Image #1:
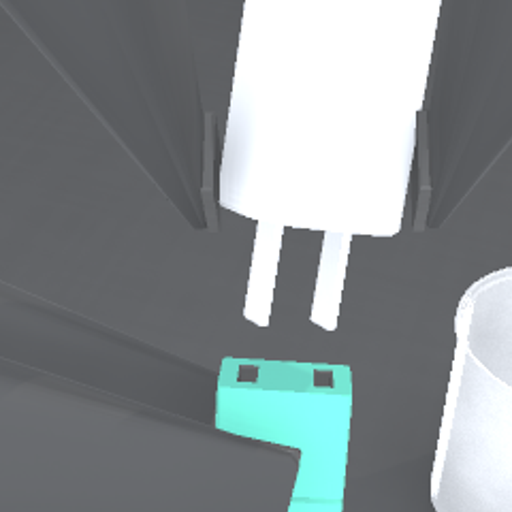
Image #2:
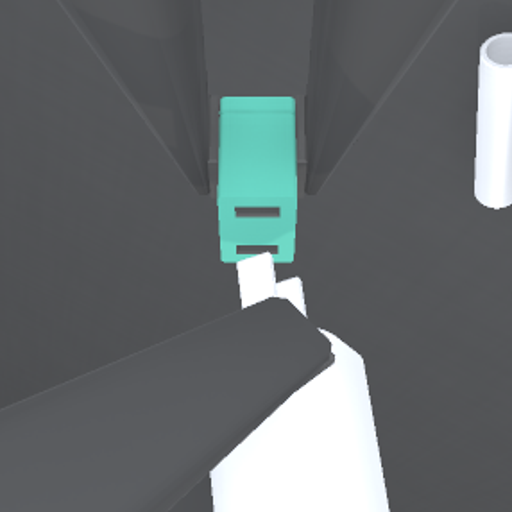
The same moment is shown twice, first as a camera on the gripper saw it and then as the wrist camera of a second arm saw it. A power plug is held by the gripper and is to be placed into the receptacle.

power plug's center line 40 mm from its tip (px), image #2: [299, 483]
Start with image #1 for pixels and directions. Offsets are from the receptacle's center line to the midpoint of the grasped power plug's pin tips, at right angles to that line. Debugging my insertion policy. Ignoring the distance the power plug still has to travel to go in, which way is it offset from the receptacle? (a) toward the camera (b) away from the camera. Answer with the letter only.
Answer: b
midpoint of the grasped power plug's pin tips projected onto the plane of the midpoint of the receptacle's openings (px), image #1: [286, 371]
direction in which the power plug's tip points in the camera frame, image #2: [-0.12, -0.91, 0.39]
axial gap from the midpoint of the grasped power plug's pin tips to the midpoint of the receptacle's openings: 8 mm
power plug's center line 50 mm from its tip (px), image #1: [339, 18]
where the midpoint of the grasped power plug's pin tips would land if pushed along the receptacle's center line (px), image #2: [269, 231]
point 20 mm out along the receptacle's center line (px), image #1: [293, 261]
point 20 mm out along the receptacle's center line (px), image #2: [257, 325]
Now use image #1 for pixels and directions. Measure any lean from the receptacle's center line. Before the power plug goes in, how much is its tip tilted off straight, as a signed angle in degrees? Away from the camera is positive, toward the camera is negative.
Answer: -7°
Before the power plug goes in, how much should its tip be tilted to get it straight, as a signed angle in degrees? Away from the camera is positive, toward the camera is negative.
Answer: +7°
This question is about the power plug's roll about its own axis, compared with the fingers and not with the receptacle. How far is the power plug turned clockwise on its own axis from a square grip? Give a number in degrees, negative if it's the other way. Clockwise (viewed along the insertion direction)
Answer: -28
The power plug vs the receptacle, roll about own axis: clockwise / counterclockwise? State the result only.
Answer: counterclockwise
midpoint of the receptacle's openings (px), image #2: [257, 231]
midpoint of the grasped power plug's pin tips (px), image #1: [289, 324]
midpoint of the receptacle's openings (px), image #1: [285, 375]
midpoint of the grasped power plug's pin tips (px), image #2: [269, 269]
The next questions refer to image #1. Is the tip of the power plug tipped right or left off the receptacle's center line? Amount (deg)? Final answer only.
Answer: left, 5 degrees
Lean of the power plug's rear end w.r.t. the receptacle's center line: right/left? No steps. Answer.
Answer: right
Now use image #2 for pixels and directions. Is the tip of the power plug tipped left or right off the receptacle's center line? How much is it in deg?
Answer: left, 7 degrees
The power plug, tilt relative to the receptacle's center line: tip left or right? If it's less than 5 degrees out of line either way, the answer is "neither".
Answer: left
